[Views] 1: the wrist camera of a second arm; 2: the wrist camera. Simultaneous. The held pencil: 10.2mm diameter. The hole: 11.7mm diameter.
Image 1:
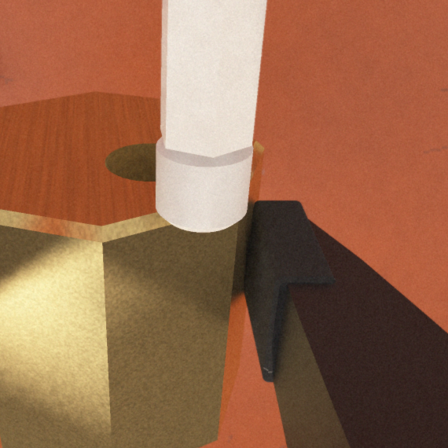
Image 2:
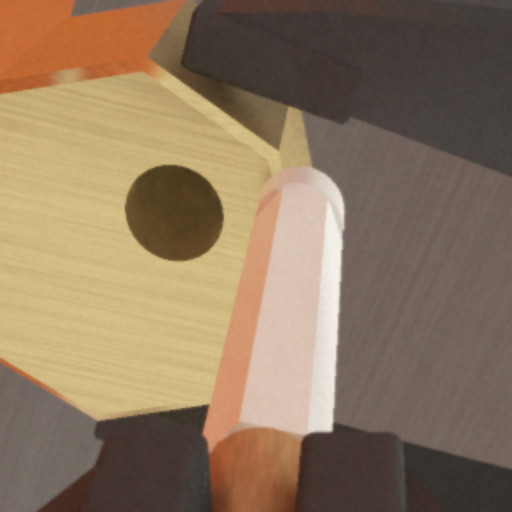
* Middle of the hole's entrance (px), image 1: [149, 161]
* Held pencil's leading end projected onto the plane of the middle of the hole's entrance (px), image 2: [301, 206]

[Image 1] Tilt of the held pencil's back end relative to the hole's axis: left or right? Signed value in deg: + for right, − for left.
0
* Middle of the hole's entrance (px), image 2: [174, 213]
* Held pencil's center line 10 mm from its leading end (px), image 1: [205, 128]
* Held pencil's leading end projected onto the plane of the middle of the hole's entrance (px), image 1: [200, 214]
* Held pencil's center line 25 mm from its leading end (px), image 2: [291, 278]

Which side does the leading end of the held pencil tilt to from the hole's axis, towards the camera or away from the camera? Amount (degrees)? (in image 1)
0°
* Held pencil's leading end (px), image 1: [200, 213]
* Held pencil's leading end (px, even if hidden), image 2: [301, 206]

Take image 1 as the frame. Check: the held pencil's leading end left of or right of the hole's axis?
Right

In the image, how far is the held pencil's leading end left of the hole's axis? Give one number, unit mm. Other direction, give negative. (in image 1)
-6

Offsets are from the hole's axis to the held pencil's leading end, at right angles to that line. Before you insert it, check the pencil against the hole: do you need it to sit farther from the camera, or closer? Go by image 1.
Farther

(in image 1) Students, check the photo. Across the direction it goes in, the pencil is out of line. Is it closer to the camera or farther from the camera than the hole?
Closer
